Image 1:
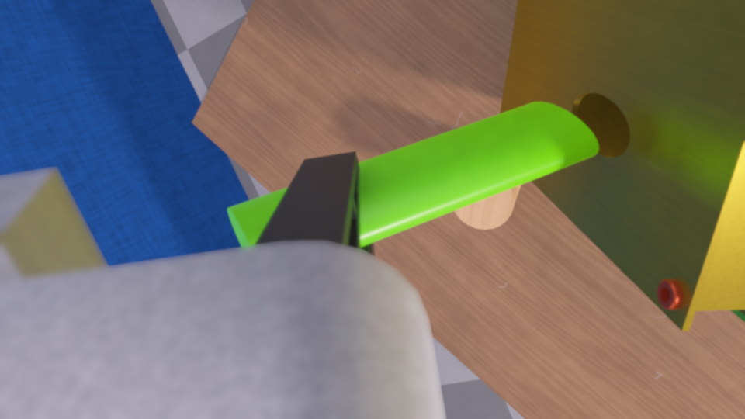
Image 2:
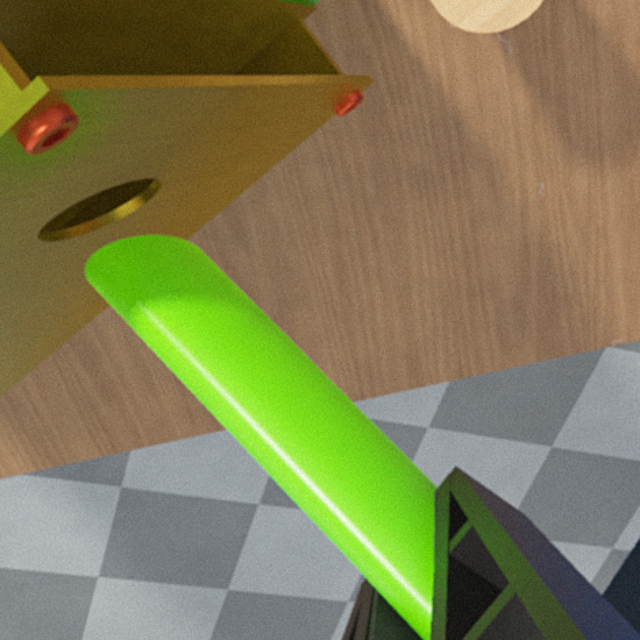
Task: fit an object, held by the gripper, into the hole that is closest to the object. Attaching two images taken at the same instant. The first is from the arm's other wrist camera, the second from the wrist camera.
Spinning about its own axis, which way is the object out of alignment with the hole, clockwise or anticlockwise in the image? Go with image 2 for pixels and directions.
It's out clockwise.

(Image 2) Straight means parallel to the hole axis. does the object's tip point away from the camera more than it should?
yes

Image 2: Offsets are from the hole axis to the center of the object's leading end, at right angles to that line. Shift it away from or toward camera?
Away

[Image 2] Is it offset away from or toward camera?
Toward

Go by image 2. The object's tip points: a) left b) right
a
